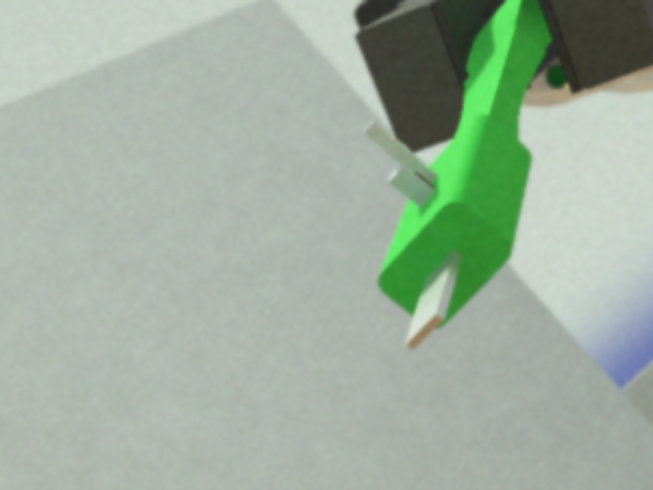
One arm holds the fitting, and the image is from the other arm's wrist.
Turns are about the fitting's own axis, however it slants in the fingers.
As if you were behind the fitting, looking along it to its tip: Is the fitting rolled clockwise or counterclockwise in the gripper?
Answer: clockwise

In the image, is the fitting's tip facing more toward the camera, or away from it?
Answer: toward

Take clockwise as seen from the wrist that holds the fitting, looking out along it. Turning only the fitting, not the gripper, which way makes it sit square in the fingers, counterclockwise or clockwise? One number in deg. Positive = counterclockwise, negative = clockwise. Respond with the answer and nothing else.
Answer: 27

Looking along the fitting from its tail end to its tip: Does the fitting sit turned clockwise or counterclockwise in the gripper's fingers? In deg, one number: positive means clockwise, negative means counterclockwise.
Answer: 27
